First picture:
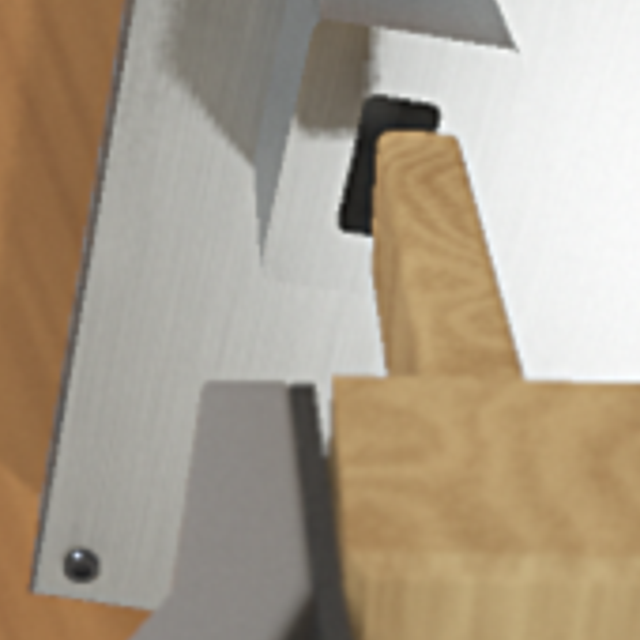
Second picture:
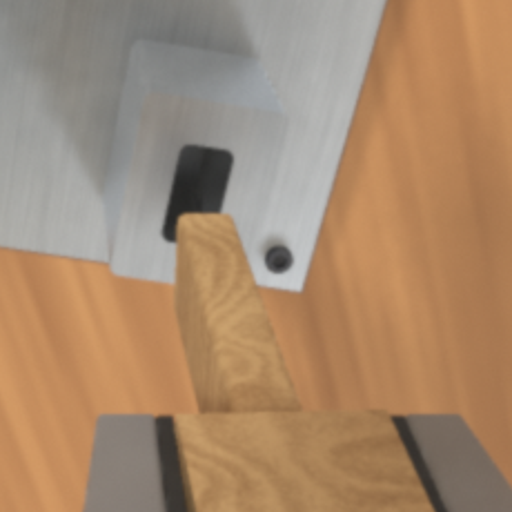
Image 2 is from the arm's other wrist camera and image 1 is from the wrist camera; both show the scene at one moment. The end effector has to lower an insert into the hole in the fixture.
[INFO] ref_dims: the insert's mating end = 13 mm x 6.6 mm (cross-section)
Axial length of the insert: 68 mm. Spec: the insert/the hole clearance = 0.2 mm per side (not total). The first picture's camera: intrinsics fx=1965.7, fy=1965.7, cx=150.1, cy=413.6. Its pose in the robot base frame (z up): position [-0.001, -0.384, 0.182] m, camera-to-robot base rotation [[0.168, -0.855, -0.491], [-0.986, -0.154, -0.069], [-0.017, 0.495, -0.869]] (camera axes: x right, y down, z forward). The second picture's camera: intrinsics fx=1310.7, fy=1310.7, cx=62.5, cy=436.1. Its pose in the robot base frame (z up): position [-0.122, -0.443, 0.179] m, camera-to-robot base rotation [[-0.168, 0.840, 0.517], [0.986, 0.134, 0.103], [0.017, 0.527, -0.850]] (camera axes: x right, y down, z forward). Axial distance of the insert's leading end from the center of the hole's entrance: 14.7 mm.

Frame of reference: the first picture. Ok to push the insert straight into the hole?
Not yet. Twist the insert 10° clockwise, as seen from its tail end. Shift the insert 1 mm to the left and 2 mm away from the viewer. Then slide it straight in.
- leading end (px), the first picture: [414, 208]
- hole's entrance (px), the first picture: [388, 169]
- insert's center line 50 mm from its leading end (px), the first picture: [481, 532]
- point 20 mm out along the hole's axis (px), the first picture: [410, 266]
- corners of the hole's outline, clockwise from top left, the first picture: [366, 91], [445, 104], [409, 243], [333, 231]
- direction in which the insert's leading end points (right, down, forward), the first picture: [0.04, -0.47, 0.88]
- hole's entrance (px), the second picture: [197, 196]
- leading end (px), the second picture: [202, 263]
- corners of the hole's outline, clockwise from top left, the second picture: [181, 142], [236, 151], [211, 248], [159, 240]
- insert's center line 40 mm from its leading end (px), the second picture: [257, 449]
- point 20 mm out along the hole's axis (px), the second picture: [215, 261]
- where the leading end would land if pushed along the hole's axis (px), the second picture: [190, 216]
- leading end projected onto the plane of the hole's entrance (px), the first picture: [398, 140]
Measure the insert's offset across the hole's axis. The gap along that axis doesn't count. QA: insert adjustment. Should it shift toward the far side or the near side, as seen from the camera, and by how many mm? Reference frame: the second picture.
Near side, 2 mm
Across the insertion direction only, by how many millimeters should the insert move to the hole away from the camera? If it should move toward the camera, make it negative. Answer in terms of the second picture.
-2 mm
